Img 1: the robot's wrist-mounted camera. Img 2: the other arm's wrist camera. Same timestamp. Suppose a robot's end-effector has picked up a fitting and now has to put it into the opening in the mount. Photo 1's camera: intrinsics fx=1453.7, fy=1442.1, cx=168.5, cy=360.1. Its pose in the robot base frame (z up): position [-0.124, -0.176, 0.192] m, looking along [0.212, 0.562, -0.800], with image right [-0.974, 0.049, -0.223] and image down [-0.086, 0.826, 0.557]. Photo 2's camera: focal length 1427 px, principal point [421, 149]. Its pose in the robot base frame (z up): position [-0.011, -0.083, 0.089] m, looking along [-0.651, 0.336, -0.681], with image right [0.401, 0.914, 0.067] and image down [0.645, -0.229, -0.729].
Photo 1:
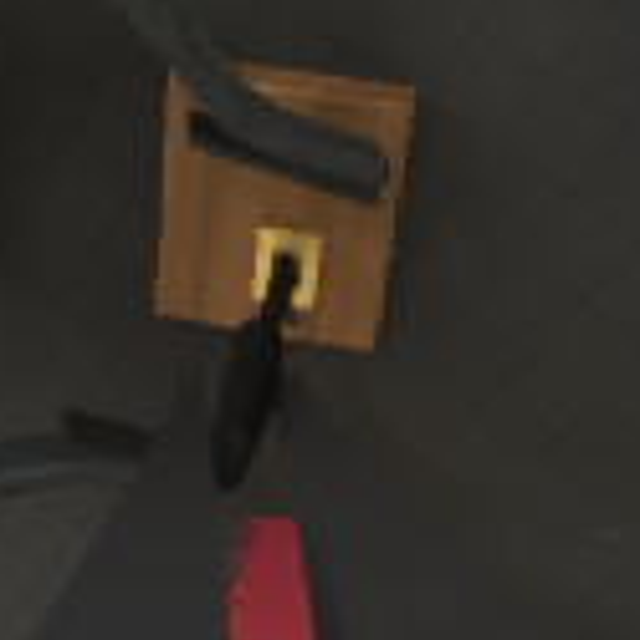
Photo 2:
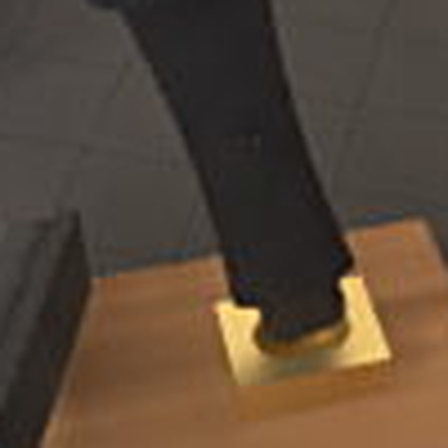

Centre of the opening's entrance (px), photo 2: [302, 330]
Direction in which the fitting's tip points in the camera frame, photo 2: [0.16, 0.70, 0.70]
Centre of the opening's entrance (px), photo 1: [286, 268]
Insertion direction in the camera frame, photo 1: [0.22, -0.56, 0.80]
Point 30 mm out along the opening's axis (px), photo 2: [306, 84]
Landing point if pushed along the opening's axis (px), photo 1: [286, 270]
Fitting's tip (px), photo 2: [307, 319]
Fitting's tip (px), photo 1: [284, 275]
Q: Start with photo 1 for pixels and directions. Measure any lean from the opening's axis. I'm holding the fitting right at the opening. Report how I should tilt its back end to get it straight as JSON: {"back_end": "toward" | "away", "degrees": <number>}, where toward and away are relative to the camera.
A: {"back_end": "away", "degrees": 13}
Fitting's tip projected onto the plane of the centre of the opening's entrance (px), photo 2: [306, 329]
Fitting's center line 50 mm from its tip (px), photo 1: [247, 391]
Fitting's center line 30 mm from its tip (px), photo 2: [224, 81]
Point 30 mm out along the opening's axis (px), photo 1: [254, 369]
